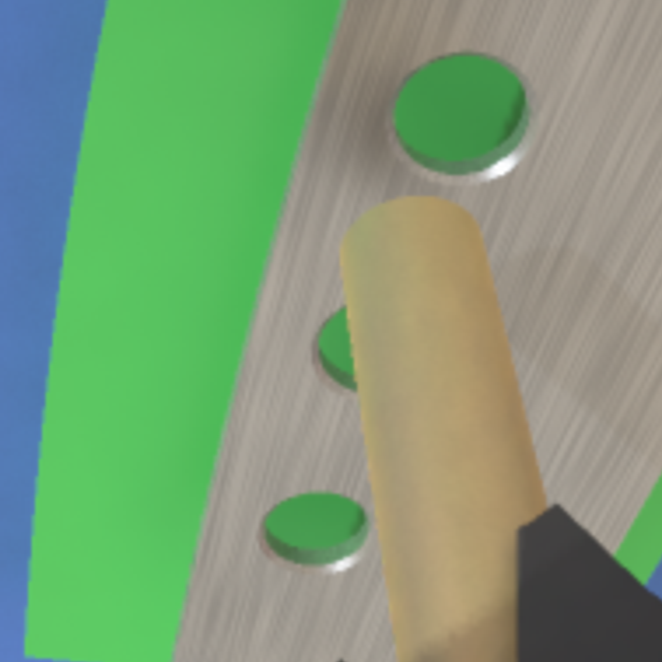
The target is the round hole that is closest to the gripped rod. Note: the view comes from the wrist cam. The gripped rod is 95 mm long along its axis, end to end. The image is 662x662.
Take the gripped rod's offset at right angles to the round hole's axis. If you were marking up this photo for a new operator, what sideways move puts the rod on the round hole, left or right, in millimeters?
Right, 9.5 mm
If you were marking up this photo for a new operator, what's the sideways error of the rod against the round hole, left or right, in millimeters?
Left, 9.5 mm
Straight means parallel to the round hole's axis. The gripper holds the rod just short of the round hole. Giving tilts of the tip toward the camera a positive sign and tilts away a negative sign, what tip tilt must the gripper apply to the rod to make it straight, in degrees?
-10°
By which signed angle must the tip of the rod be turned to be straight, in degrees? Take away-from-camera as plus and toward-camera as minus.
+10°
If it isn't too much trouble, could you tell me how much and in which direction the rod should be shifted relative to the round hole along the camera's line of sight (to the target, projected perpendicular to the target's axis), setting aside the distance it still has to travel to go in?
7.6 mm toward the camera
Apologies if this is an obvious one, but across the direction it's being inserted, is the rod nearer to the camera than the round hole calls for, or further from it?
further
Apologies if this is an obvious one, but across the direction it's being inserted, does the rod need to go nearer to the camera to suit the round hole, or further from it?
nearer
